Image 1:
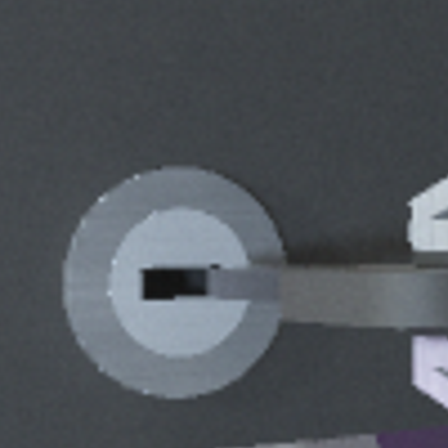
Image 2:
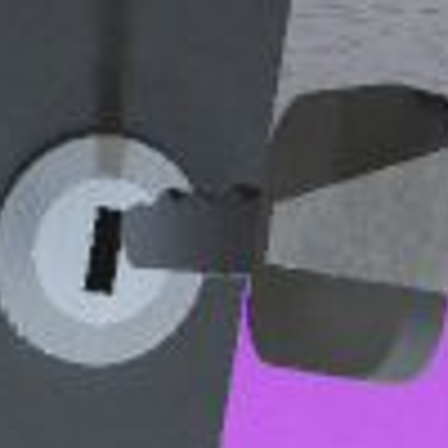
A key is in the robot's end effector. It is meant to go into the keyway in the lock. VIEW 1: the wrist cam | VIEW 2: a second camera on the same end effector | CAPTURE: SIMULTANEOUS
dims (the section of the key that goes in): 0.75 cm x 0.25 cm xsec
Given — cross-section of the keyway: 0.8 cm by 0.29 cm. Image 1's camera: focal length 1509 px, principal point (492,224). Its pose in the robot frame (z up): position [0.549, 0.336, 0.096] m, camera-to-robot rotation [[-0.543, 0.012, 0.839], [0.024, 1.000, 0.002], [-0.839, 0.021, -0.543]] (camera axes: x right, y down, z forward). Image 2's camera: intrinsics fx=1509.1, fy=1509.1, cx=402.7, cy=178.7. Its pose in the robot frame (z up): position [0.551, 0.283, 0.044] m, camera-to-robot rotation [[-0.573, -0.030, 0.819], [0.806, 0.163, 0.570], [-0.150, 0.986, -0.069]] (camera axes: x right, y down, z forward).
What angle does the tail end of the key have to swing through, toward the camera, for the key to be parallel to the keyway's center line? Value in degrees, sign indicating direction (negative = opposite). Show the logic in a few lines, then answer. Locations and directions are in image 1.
If it were straight, the key would be seen about 23° from end-on
It's seen about 26° from end-on
Its tail end leans 26 - 23 = 3° away from the camera, so its tip points toward the camera
Answer: 3
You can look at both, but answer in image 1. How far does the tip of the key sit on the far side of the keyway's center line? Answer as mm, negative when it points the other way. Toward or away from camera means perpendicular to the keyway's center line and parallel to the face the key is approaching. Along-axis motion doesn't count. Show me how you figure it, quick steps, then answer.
Image 1: tip at (232,281), keyway at (182,282)
Image 2: tip at (134,225), keyway at (105,250)
Let g be the gap along the axis, d the offset away from image 1's camera, and s the offset downward in image 1
s ≈ -0.3 mm
In image 1 it looks 4.4 mm out along the axis: 0.36 g + 0.93 d = 4.4
In image 2 it looks -2.6 mm across the axis (down is positive): -1.0 d + 0.07 s = -2.6
Solving: g = 5.6 mm, d = 2.6 mm
Answer: 2.6
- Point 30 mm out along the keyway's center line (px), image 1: (331,290)
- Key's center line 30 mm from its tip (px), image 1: (412,289)
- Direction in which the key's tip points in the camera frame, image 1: [-0.58, 0.01, 0.82]
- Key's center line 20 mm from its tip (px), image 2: (245,228)
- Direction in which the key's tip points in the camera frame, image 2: [-0.58, 0.01, 0.82]
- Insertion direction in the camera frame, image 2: [-0.57, -0.03, 0.82]
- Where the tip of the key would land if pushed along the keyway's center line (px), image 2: (108,222)
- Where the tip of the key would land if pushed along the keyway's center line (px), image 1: (209,280)
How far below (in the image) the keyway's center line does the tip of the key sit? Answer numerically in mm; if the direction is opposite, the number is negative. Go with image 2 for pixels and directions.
-2.6
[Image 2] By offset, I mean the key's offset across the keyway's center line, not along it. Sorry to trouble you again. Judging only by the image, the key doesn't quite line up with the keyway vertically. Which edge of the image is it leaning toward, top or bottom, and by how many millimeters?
Top, 2.6 mm
